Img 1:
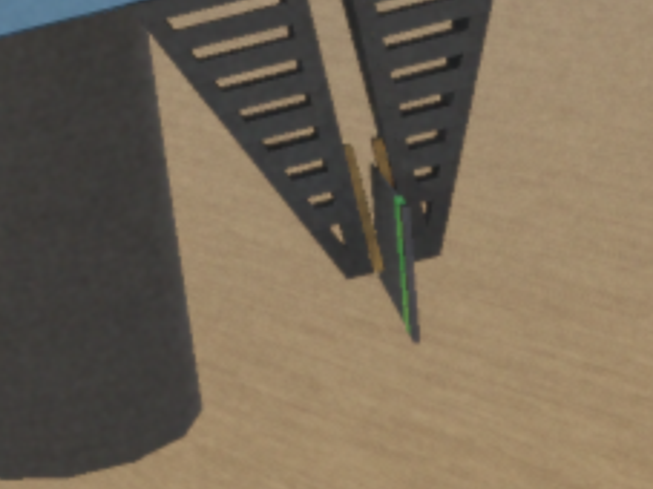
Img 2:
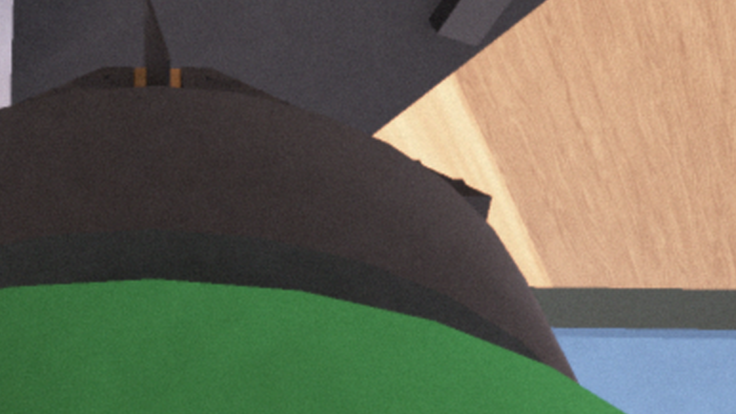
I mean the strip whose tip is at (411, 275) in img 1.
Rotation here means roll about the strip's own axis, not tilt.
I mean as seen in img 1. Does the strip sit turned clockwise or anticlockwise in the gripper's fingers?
clockwise
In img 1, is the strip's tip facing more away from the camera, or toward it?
toward
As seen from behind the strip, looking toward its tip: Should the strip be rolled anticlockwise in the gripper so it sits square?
no
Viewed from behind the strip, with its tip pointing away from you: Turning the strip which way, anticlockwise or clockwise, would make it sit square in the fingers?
clockwise
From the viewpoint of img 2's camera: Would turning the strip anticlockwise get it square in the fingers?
no
